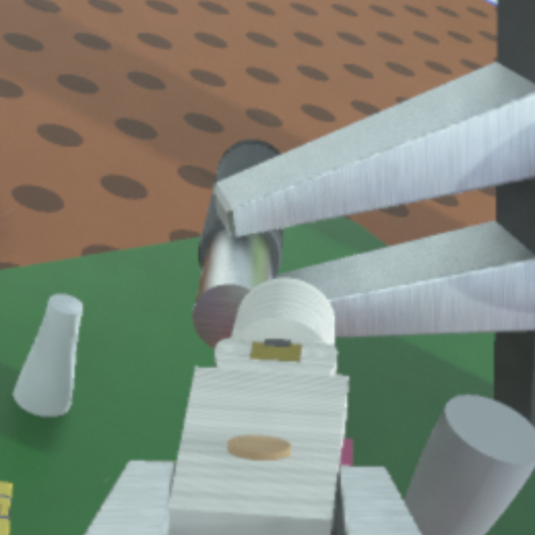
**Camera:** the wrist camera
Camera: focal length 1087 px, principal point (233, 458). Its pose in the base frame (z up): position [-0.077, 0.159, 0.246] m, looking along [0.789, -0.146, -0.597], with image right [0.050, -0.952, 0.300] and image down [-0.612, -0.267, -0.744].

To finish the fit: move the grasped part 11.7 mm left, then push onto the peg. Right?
No. Tilt the grasped part's back end 2° right, pivoting on its leading end. Then make that move, and guide it straight on.
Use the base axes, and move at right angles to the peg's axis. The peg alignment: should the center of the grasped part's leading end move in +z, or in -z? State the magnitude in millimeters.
3.1 mm -z
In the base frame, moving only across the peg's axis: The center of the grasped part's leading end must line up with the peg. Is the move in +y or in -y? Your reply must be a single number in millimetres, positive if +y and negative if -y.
11.3
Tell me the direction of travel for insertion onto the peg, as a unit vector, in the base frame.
[1.00, -0.04, -0.09]
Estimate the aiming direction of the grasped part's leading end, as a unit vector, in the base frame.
[0.99, -0.08, -0.09]
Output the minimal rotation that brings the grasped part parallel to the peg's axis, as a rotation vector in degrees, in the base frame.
[0, 0, 2]
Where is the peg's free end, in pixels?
(229, 318)
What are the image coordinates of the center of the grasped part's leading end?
(285, 323)
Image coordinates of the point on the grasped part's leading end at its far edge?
(280, 367)
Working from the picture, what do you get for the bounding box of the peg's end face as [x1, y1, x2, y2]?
[192, 283, 267, 352]
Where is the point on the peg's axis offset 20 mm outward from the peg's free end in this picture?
(222, 362)
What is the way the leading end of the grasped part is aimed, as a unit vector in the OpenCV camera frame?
[0.10, -0.52, 0.85]
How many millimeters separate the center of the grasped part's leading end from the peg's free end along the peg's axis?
0.6 mm
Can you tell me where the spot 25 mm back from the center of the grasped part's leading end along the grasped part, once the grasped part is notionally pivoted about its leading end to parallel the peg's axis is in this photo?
(282, 380)
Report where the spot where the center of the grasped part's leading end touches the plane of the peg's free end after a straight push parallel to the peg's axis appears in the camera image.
(285, 322)
